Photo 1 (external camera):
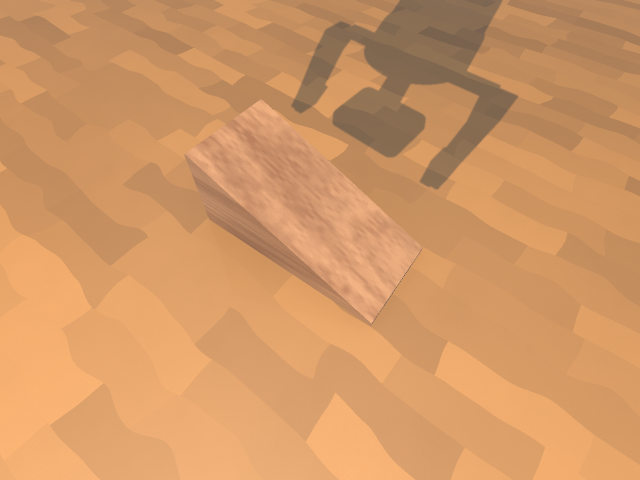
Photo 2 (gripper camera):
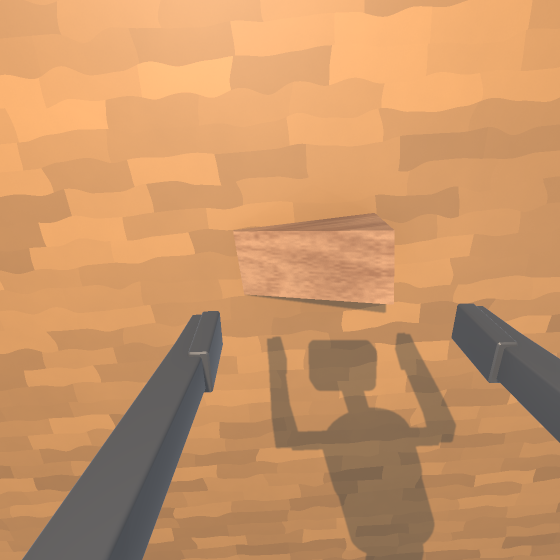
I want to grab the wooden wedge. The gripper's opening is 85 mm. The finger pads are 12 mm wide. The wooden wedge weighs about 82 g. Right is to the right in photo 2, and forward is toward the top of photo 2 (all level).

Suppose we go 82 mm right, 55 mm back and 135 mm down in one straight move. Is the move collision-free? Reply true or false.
false
